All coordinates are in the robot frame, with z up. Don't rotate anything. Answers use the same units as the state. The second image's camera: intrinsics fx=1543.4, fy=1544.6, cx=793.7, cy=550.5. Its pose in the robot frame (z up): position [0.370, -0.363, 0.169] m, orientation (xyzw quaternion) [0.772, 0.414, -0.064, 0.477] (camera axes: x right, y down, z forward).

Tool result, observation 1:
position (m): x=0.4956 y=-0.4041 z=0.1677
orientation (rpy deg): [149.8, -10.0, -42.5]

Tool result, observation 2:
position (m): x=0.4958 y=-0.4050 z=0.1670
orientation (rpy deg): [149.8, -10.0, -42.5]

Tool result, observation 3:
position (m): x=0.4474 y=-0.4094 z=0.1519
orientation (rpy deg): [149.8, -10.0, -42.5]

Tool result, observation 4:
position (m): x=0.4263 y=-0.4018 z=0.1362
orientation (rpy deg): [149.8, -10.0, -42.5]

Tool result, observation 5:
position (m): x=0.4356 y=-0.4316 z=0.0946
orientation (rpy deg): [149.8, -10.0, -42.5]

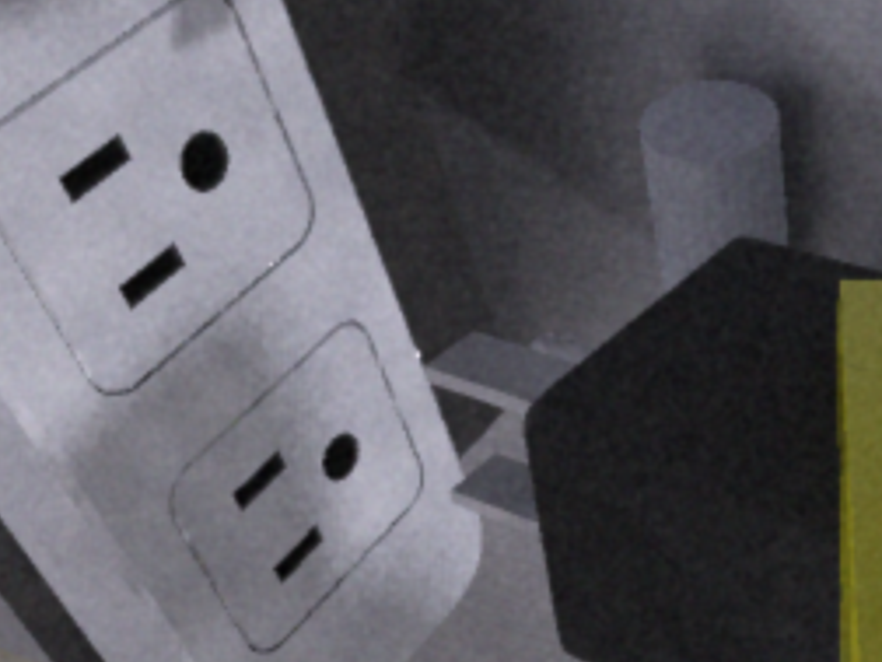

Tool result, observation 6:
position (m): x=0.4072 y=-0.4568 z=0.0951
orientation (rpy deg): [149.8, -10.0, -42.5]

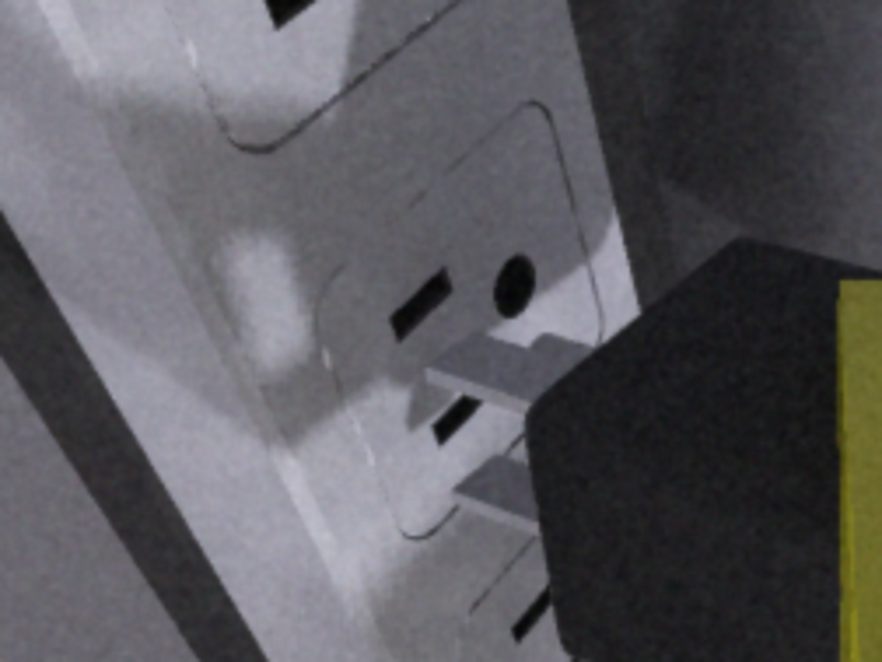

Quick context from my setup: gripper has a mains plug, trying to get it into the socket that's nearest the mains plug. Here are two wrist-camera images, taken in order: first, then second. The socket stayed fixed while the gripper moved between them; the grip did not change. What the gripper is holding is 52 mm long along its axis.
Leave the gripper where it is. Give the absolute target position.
x=0.4072 y=-0.4568 z=0.0951
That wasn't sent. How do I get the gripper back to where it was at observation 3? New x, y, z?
x=0.4474 y=-0.4094 z=0.1519
